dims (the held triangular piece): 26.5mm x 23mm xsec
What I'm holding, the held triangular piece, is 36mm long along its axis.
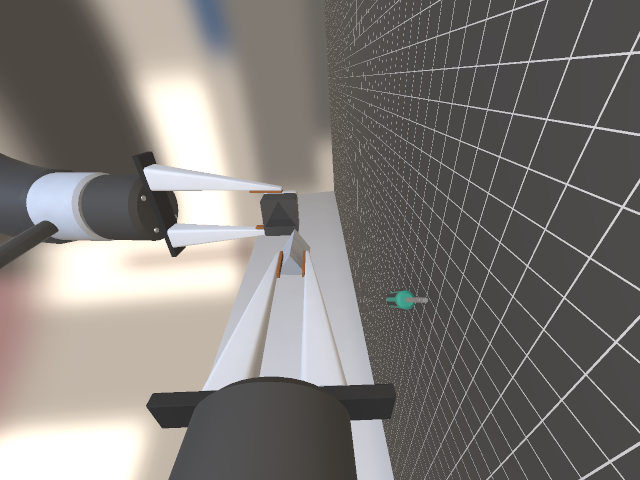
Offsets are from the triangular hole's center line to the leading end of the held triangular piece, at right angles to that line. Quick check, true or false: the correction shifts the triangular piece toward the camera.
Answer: True
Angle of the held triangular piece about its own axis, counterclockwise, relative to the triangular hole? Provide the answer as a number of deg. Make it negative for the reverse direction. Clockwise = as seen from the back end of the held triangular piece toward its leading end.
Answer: 0
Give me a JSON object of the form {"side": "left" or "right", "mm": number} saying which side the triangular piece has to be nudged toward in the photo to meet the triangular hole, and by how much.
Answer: {"side": "left", "mm": 18.6}
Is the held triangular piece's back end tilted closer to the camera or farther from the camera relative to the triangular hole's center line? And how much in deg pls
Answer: farther, 10 degrees
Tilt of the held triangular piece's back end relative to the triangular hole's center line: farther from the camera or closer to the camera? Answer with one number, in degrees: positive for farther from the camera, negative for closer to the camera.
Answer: 10
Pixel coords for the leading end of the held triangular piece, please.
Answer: (296, 241)
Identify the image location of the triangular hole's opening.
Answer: (279, 218)
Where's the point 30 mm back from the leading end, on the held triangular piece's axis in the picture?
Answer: (292, 263)
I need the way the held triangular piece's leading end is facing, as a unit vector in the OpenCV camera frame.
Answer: [0.04, -0.64, 0.77]
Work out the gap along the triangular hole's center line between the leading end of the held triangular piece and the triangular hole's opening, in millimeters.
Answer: 2.4 mm
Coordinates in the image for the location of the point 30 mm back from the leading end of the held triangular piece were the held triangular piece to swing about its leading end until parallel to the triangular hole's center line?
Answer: (294, 259)
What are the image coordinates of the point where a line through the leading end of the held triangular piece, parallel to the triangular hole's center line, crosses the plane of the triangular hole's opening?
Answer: (296, 240)
